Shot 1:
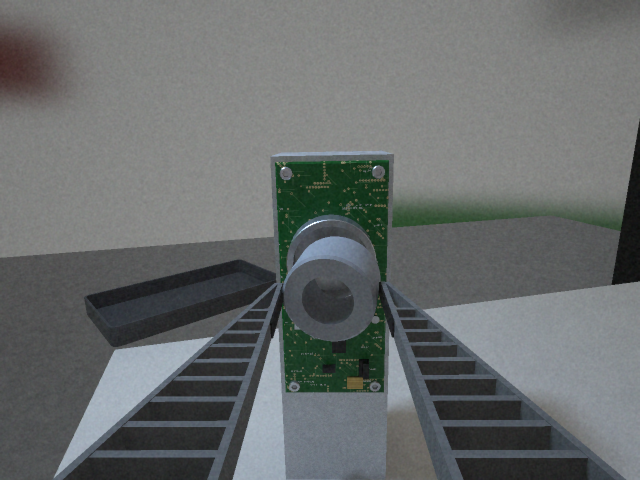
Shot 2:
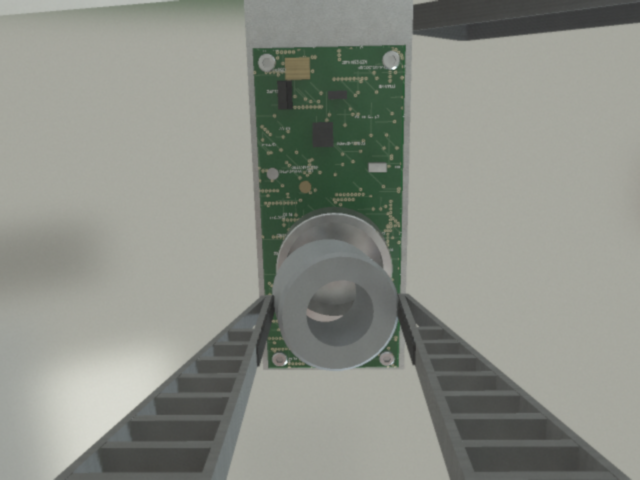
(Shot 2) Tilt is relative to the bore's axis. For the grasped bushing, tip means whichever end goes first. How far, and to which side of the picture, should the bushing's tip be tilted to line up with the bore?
11° to the right
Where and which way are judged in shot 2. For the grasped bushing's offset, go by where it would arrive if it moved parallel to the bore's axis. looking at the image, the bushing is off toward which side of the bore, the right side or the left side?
the left side
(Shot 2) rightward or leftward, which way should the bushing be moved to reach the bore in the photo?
rightward
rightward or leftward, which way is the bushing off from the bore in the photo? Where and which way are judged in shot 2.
leftward
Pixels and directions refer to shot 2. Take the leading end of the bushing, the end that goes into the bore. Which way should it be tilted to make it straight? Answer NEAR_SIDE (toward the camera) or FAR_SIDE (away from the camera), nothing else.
NEAR_SIDE
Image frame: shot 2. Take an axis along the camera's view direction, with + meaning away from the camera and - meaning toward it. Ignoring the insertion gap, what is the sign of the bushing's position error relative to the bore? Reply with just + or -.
+
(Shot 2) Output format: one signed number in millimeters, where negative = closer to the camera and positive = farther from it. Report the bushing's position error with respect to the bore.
1
